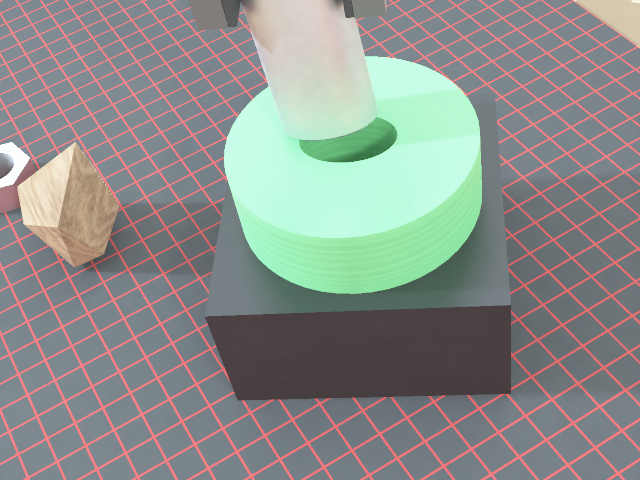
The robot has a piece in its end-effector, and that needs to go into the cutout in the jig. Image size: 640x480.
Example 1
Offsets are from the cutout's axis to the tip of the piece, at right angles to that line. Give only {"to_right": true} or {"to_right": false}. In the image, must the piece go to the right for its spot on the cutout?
{"to_right": true}

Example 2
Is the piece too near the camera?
No

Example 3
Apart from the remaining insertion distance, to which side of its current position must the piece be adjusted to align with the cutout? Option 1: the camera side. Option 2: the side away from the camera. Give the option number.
1

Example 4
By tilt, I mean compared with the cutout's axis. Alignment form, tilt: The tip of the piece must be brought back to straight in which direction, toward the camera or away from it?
The tip must be brought back 8.9° away from the camera.

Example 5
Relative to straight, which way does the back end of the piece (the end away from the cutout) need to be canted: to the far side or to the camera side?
Camera side

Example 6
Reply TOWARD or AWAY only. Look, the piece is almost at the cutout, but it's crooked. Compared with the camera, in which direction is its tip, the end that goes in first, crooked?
TOWARD

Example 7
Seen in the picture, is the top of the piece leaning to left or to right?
left

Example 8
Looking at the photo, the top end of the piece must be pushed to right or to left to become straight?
right

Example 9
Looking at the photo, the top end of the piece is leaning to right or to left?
left
